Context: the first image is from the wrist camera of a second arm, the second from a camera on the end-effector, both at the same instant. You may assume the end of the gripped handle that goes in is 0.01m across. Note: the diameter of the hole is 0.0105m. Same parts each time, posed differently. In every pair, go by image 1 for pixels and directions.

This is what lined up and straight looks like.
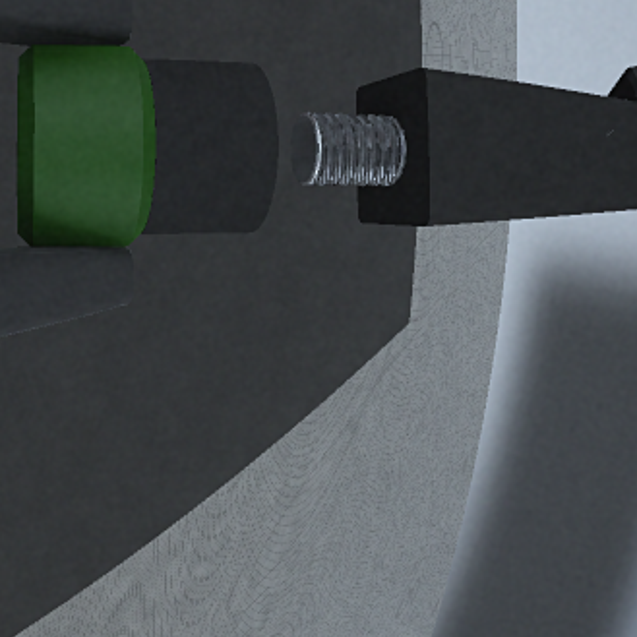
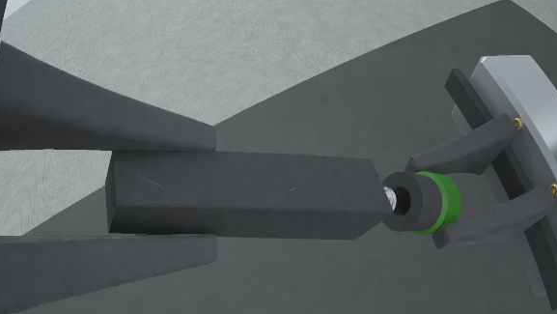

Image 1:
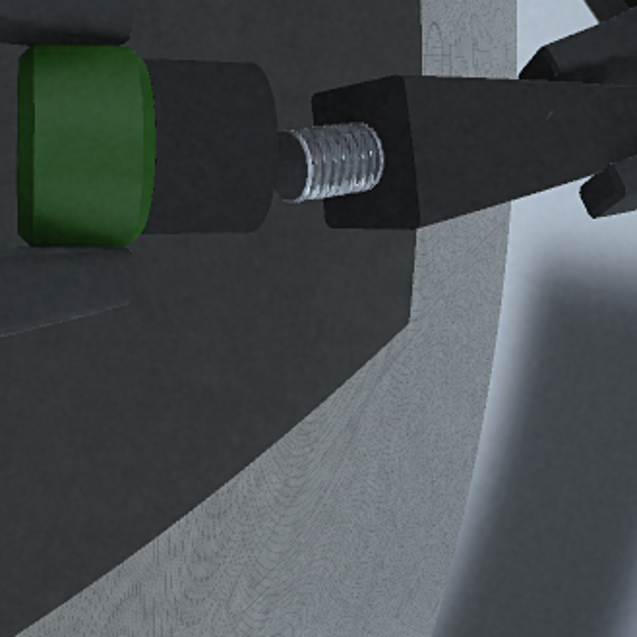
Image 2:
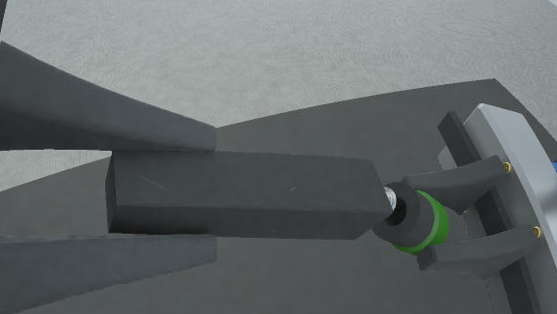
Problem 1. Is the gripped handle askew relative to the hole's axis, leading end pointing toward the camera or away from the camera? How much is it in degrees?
Toward, 14°
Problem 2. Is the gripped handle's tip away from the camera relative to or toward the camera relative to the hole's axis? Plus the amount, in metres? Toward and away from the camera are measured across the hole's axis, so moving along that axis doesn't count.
Toward, 0.0008 m
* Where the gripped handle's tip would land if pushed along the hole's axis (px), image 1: [250, 165]

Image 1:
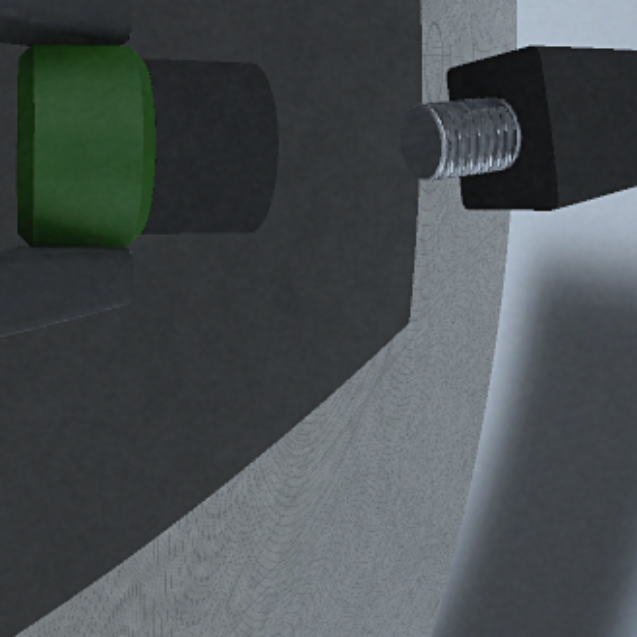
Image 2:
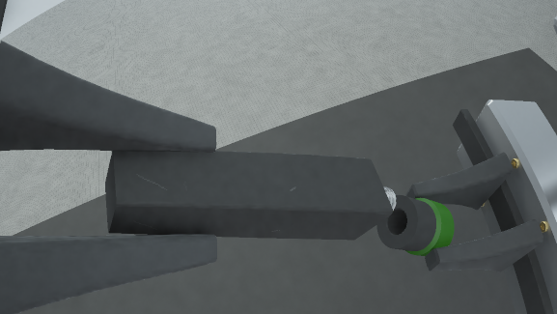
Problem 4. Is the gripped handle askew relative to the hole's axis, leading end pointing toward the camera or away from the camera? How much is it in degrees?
Toward, 3°
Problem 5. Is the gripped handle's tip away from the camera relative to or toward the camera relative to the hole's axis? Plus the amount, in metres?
Toward, 0.0110 m
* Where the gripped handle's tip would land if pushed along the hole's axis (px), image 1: [278, 139]

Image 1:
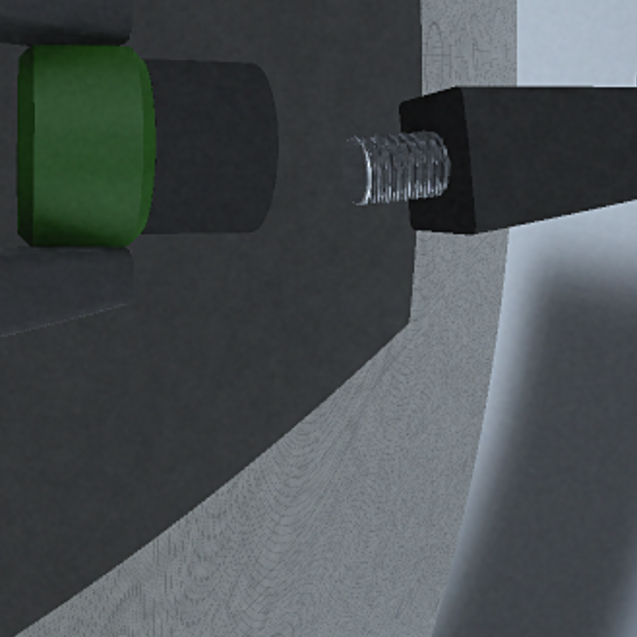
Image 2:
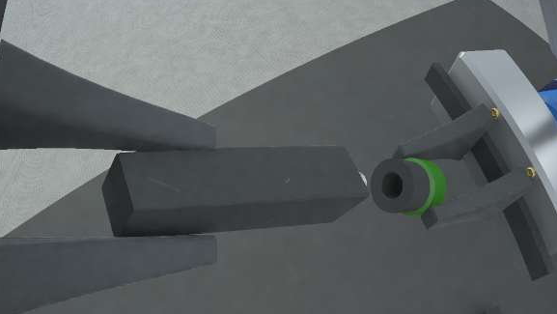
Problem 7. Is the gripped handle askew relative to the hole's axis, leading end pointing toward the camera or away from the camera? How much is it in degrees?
Away, 4°
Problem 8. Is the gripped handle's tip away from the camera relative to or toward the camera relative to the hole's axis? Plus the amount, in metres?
Away, 0.0038 m
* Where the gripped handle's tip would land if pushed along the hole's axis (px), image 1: [239, 170]

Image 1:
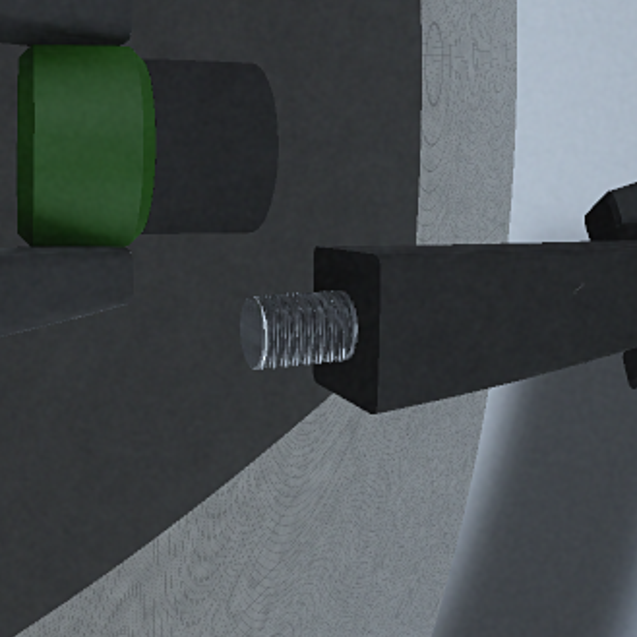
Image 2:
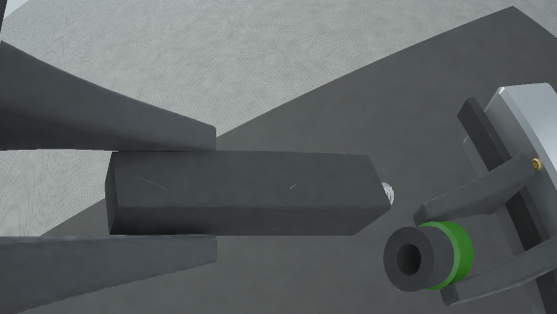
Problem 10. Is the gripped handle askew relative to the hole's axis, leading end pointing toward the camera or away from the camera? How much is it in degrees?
0°
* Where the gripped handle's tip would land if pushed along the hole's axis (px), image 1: [248, 333]
